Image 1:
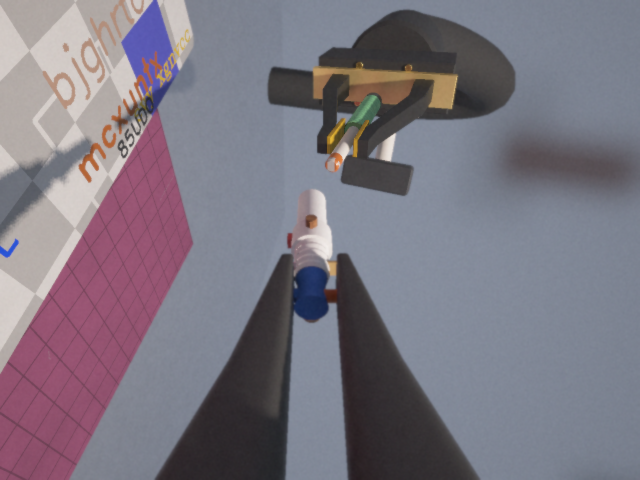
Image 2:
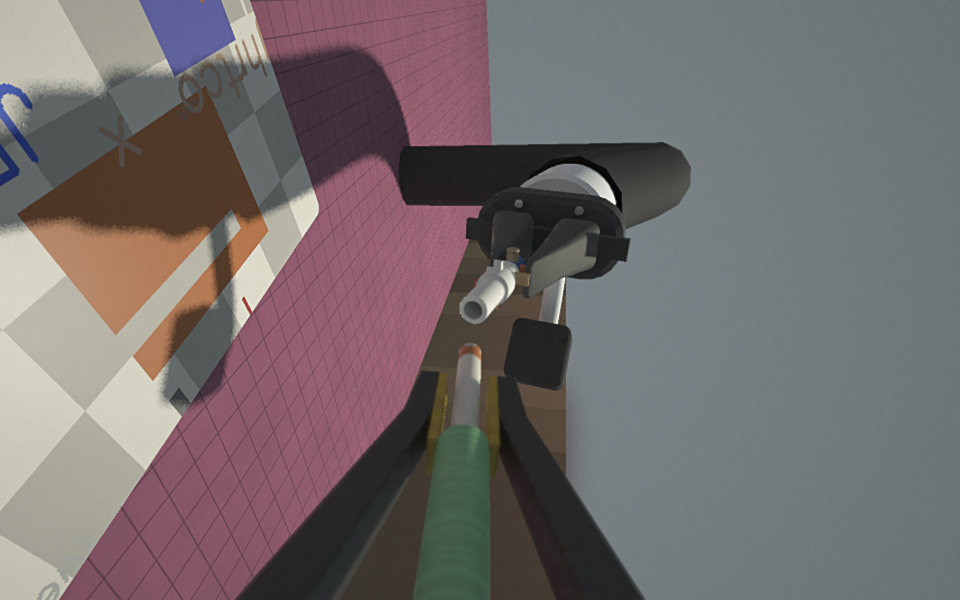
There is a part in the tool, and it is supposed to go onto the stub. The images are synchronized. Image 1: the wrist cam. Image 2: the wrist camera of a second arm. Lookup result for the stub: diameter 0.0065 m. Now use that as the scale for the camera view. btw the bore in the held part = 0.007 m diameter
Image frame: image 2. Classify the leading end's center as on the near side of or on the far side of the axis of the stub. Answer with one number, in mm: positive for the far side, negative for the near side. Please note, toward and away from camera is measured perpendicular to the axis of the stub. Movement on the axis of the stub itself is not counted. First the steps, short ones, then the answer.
Leading end at (473, 310), stub at (470, 351)
Gap along the axis ≈ 28.4 mm
Pushed straight on, it lands at (470, 345)
Its miss has a component of 5.9 px to the near side
Scale that way ≈ 2.99 px/mm
Offset = 5.9 / 2.99 = 2.0 mm
Answer: -2.0
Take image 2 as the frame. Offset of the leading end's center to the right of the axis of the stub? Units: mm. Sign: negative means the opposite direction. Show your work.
Leading end at (473, 310), stub at (470, 351)
Gap along the axis ≈ 28.4 mm
Pushed straight on, it lands at (470, 345)
Its miss has a component of 0.5 px left
Scale that way ≈ 3.33 px/mm
Offset = 0.5 / 3.33 = 0.2 mm
Answer: -0.2
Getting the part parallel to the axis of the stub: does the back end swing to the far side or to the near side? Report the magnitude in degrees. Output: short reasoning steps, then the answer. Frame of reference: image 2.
Leading end at (473, 310)
50 mm back along its center line: (510, 269)
If it were straight, that would be at (476, 268)
The difference has a component of 2.8 px to the near side
At about 2.16 px/mm, that's 2.8 / 2.16 = 1.3 mm
Its back end leans asin(1.3 / 50) = 1° that way, so its leading end points to the far side
Answer: Far side, 1°
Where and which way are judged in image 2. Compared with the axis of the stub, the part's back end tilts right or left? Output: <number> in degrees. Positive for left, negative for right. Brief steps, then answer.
Leading end at (473, 310)
50 mm back along its center line: (510, 269)
If it were straight, that would be at (476, 268)
The difference has a component of 33.9 px right
At about 2.25 px/mm, that's 33.9 / 2.25 = 15.1 mm
Its back end leans asin(15.1 / 50) = 18° that way, so its leading end points left
Answer: -18
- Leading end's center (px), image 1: (311, 200)
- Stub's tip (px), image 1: (331, 166)
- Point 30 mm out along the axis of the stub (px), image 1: (310, 198)
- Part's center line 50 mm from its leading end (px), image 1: (311, 289)
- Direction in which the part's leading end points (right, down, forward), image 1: [-0.02, -0.60, 0.80]
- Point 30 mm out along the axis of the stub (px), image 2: (473, 313)
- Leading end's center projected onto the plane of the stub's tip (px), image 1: (331, 170)
